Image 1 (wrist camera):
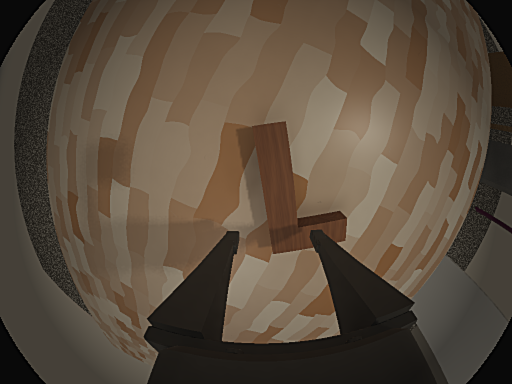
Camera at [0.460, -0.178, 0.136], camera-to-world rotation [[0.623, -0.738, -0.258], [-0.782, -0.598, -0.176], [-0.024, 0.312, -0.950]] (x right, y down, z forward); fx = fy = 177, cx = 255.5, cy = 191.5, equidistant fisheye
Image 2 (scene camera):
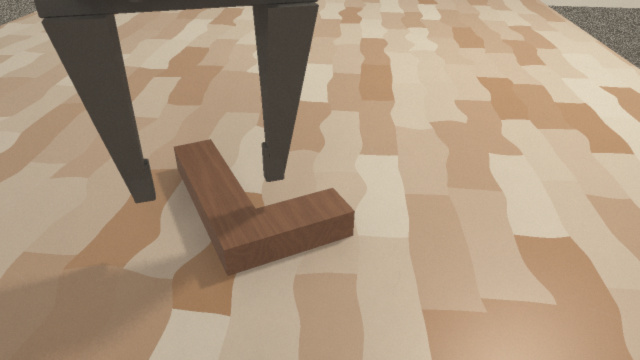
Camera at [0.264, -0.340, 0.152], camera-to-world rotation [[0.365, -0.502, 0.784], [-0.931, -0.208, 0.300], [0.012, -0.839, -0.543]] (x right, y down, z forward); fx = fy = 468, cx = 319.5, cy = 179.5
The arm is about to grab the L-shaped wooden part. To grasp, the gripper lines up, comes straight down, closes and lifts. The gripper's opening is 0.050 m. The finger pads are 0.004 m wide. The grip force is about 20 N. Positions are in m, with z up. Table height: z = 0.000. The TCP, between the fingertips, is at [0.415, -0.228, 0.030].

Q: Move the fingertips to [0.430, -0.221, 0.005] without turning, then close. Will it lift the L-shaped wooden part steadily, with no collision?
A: Yes.
